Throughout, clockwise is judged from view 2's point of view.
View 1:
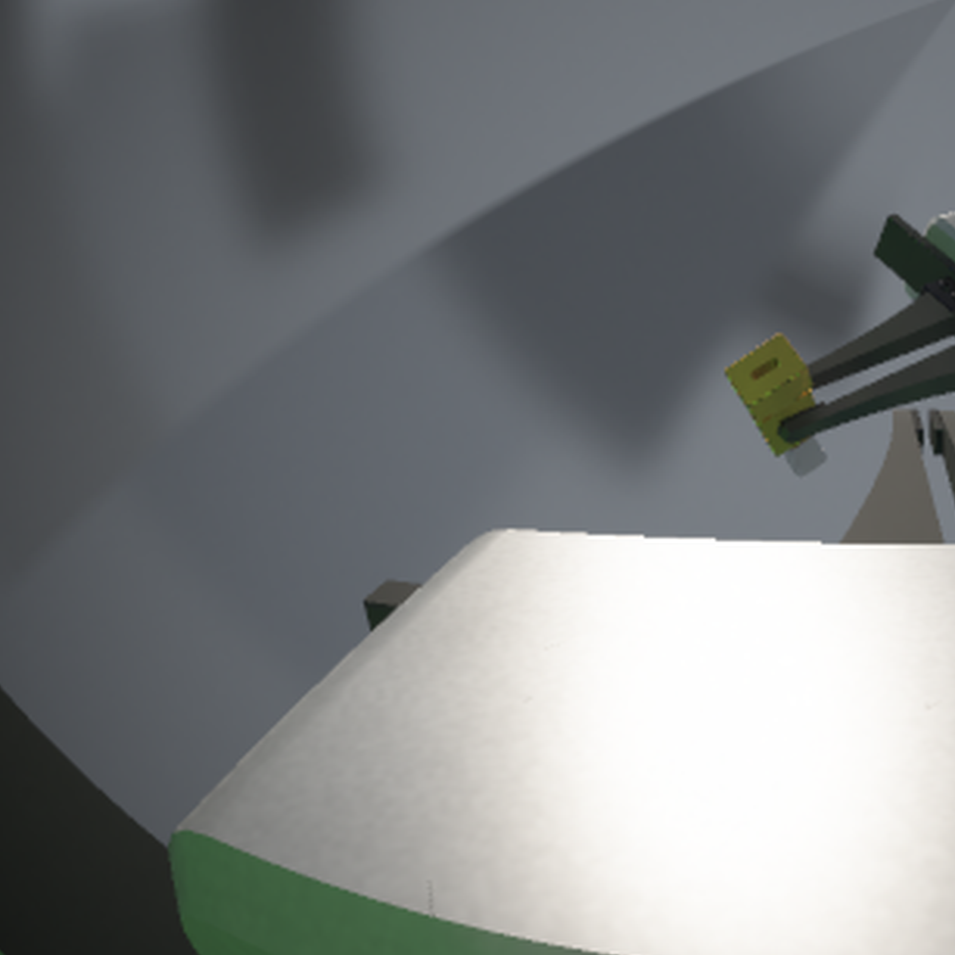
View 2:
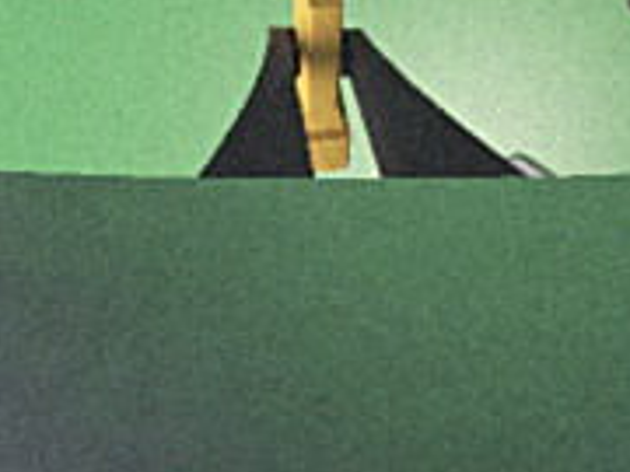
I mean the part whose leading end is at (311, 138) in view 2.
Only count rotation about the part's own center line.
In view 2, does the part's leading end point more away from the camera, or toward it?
Away
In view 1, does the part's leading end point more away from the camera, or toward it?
Toward
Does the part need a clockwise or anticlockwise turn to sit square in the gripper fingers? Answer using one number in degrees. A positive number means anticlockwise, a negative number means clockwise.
-6.2
